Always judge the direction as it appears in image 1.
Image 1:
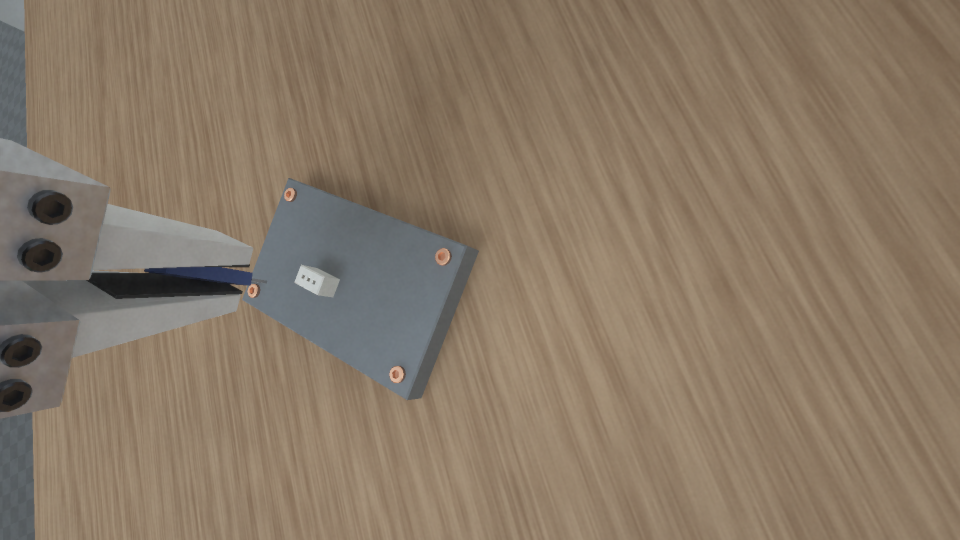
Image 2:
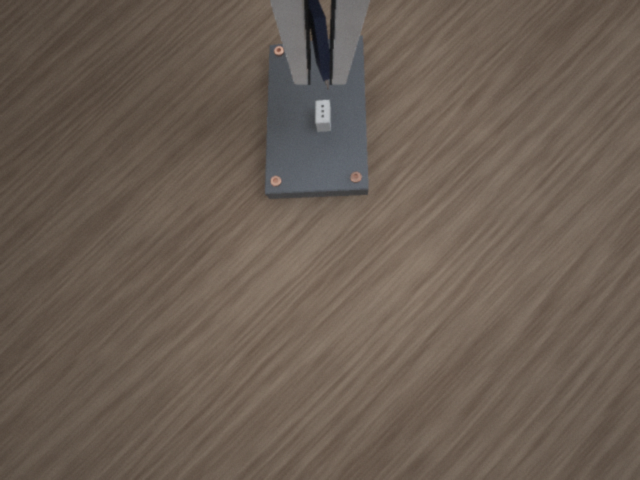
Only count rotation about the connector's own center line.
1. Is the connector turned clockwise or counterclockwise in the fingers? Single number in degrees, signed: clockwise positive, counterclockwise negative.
-18.0
